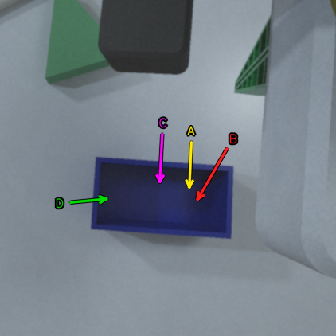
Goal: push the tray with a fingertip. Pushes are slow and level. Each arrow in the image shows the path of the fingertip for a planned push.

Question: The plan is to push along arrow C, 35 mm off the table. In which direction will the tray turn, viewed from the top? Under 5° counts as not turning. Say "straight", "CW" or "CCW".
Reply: straight

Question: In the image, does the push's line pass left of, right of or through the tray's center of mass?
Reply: Through it

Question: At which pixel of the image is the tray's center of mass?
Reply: (157, 195)
